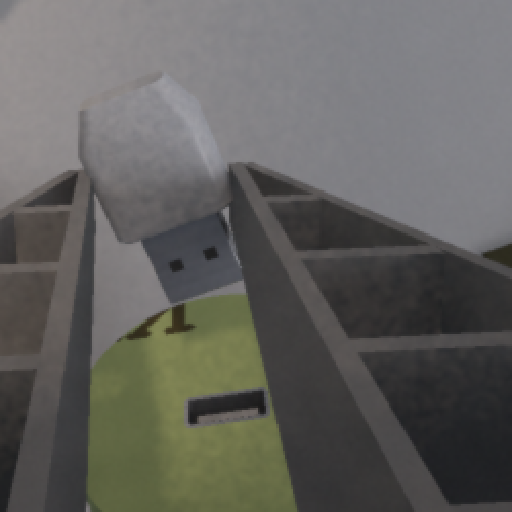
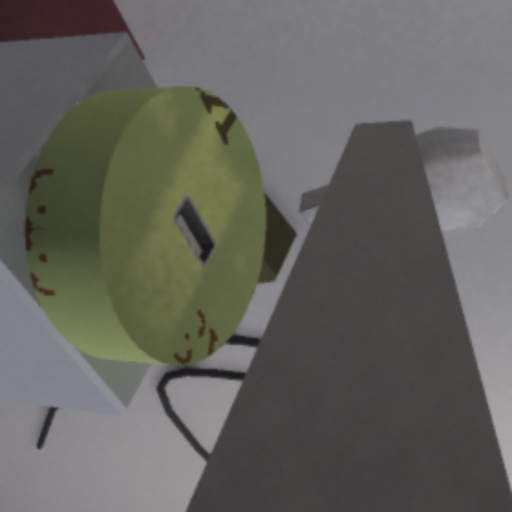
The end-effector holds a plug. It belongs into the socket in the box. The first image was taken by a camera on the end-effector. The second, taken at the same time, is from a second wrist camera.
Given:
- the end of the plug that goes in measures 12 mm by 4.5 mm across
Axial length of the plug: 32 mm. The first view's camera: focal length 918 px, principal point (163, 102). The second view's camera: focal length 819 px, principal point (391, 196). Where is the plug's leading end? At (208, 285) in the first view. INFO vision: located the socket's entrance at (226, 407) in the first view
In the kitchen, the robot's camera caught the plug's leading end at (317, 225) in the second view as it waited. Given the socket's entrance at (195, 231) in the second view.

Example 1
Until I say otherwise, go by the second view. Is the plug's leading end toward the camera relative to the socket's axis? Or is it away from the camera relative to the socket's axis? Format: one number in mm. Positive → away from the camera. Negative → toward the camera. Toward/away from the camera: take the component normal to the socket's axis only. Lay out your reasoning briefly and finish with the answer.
The second view: tip at (317, 225), socket at (195, 231)
The first view: tip at (208, 285), socket at (226, 407)
Let g be the gap along the axis, d the offset away from the second view's camera, and s the offset downward in the second view
s ≈ -1.6 mm
In the second view it looks 20.4 mm out along the axis: 0.82 g + 0.57 d = 20.4
In the first view it looks 1.6 mm across the axis (right is positive): 0.81 d + 0.58 s = 1.6
Solving: g = 22.7 mm, d = 3.1 mm
=> 3.1
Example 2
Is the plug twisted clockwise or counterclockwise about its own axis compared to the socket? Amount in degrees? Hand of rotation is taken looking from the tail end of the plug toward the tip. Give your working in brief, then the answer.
Across its tip, its midline runs from (299, 202) to (334, 247)
Matched to the socket, that would run from (299, 201) to (334, 247)
So it's rolled about 1° counterclockwise
=> counterclockwise, 1°
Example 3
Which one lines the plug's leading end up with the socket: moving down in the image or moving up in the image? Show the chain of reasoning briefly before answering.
Tip at (317, 225), socket at (195, 231)
Gap along the axis ≈ 22.6 mm
Pushed straight in, it lands at (206, 222)
Its miss has a component of 9.1 px up in the image
Scale that way ≈ 5.56 px/mm
Offset = 9.1 / 5.56 = 1.6 mm
=> down
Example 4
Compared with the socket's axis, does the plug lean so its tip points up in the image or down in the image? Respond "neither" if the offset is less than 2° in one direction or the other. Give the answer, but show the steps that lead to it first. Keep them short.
Tip at (317, 225)
30 mm back along its center line: (479, 170)
If it were straight, that would be at (486, 229)
The difference has a component of 59.1 px up in the image
At about 6.28 px/mm, that's 59.1 / 6.28 = 9.4 mm
Its tail end leans asin(9.4 / 30) = 18° that way, so its tip points down in the image
=> down
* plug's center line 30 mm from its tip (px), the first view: (127, 105)
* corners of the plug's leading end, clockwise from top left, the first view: (171, 291), (245, 264), (247, 279), (170, 306)
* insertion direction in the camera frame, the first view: [0.20, 0.84, 0.50]
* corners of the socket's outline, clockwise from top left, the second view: (187, 197), (214, 245), (203, 264), (175, 217)
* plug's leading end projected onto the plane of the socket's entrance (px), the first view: (232, 389)
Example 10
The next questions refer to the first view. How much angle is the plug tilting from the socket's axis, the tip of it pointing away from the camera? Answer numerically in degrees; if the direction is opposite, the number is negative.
-15
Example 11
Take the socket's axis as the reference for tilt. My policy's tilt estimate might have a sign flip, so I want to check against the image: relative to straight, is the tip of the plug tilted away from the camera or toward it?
The tip is tilted toward the camera.
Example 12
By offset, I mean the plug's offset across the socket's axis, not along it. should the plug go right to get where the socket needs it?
no
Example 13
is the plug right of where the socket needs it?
yes
